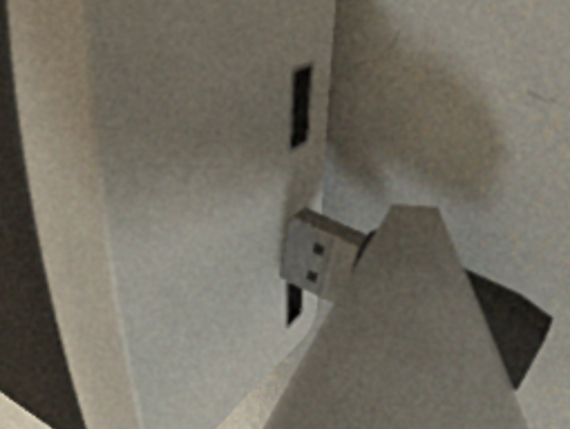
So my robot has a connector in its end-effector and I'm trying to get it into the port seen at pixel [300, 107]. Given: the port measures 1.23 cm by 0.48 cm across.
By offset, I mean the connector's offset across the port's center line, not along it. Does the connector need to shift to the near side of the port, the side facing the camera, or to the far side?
near

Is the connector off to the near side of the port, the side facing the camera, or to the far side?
far

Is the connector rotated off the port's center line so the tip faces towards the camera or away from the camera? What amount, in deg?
towards, 8.3°

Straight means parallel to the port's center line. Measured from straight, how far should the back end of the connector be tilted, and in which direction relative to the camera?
8.3°, toward the camera

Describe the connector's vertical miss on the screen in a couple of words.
Too far down

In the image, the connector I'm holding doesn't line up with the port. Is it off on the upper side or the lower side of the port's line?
lower

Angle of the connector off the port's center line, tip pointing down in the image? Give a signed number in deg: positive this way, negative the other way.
-6.7

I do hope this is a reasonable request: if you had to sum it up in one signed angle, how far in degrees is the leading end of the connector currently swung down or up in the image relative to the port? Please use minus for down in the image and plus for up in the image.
+6.7°
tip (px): (290, 242)
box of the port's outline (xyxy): [290, 65, 311, 149]
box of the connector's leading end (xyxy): [278, 205, 304, 277]
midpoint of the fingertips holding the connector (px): (409, 285)
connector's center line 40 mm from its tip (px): (520, 348)
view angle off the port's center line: 60.2°
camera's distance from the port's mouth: 10.0 cm
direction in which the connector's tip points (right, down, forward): [-0.90, -0.41, 0.14]
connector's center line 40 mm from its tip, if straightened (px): (529, 324)
